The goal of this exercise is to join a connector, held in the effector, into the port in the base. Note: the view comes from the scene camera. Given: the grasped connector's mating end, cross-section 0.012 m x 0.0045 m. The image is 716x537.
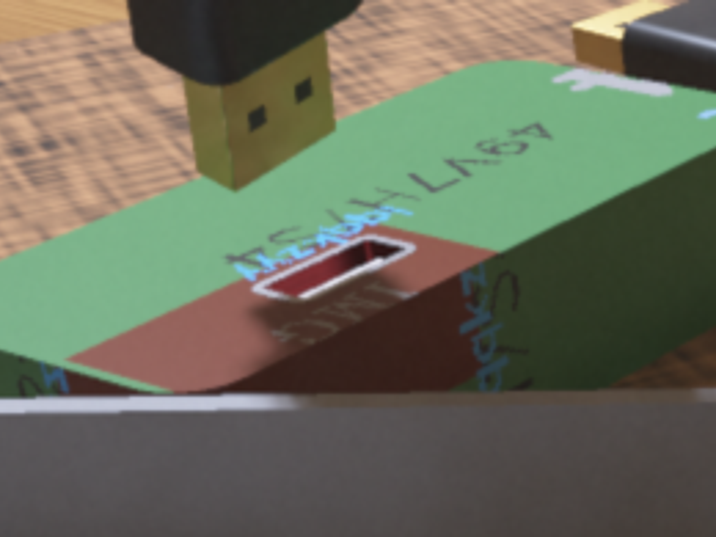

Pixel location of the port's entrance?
(335,268)
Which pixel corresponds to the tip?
(267,152)
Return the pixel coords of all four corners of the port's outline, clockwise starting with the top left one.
(259,288), (366,238), (409,248), (302,299)
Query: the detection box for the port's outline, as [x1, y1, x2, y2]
[259, 238, 409, 299]
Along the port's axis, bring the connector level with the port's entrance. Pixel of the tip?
(290,264)
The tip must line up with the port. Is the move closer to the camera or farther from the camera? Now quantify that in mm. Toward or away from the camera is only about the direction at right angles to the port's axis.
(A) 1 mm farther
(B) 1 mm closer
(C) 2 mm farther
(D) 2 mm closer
D
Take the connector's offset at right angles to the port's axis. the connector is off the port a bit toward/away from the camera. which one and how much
away, 2 mm
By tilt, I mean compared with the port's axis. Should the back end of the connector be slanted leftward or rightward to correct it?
It should be slanted leftward.
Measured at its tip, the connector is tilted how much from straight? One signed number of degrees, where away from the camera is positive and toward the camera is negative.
+17°
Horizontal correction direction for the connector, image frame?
right
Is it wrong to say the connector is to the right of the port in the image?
Yes
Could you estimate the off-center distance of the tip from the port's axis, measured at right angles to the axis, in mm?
4
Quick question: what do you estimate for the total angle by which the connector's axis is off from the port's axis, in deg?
17
